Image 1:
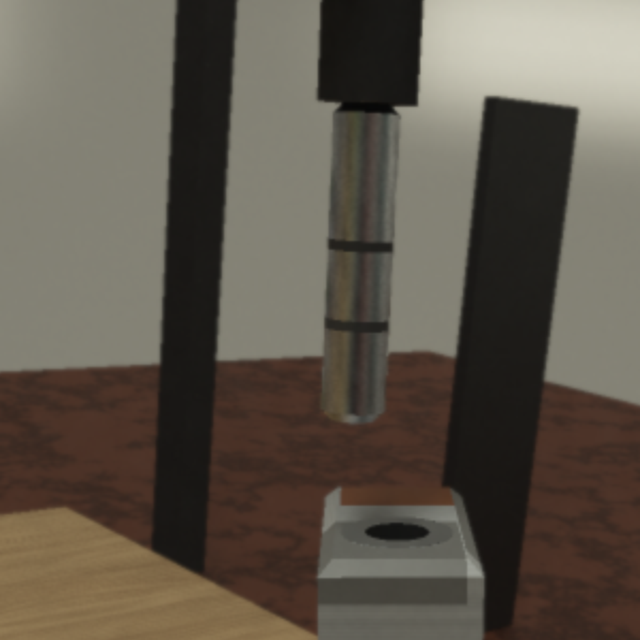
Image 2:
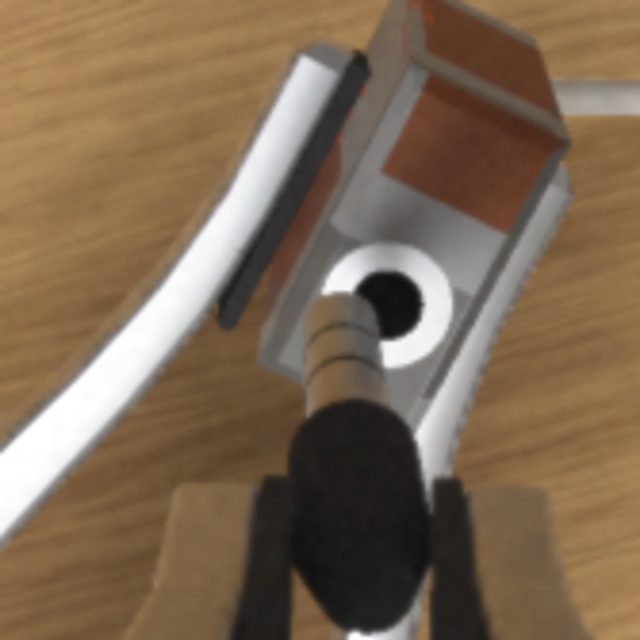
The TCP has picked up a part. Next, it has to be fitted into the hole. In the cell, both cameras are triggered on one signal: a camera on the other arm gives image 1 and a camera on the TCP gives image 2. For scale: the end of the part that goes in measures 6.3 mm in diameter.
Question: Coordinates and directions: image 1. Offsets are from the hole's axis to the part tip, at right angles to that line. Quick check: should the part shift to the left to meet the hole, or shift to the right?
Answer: It should shift to the right.

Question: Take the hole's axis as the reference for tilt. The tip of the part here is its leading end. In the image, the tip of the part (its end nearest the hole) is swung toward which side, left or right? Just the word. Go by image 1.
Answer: left

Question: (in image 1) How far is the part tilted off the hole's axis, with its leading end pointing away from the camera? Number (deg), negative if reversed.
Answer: 0

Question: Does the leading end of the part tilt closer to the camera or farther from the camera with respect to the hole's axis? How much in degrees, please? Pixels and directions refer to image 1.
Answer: 0°

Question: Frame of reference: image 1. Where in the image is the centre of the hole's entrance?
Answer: [397, 532]

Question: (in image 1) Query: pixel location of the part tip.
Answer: [352, 418]

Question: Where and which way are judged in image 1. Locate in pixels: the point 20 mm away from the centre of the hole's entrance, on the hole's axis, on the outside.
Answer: [398, 336]

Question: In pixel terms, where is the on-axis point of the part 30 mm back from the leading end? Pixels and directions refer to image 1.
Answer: [367, 103]

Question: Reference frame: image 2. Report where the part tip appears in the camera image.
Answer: [339, 323]

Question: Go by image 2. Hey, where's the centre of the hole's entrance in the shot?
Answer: [386, 305]

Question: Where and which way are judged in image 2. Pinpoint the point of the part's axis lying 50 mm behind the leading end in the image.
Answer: [366, 582]

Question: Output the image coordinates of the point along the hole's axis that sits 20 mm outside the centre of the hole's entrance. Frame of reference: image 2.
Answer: [388, 381]

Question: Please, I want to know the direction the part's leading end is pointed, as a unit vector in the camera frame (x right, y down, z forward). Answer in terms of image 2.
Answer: [-0.05, -0.23, 0.97]

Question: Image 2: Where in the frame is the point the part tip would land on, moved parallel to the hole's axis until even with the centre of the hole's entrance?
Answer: [341, 282]

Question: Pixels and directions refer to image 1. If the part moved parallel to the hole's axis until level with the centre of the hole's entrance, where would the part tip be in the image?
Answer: [352, 531]
